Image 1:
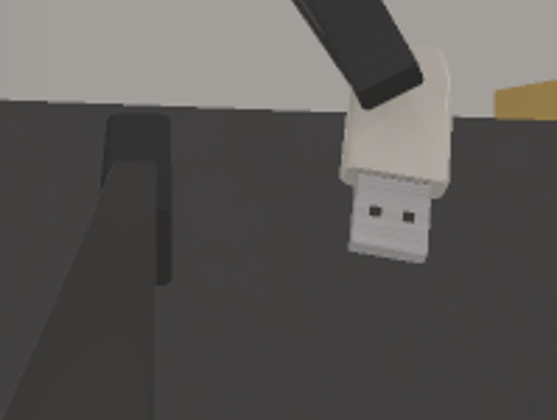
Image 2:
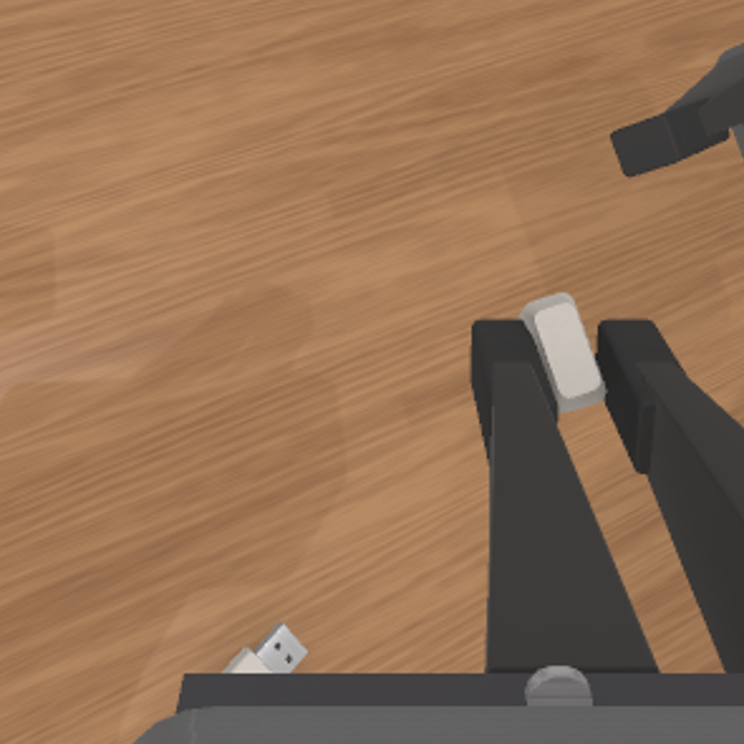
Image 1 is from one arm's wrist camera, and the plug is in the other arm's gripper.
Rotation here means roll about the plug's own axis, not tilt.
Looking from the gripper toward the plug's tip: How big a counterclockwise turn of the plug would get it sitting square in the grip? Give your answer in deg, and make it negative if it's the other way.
-17
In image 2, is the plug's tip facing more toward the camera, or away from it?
away
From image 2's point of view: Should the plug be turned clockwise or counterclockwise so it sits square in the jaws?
clockwise
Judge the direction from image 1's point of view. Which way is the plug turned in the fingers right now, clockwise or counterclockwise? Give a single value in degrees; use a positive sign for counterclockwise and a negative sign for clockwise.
-17
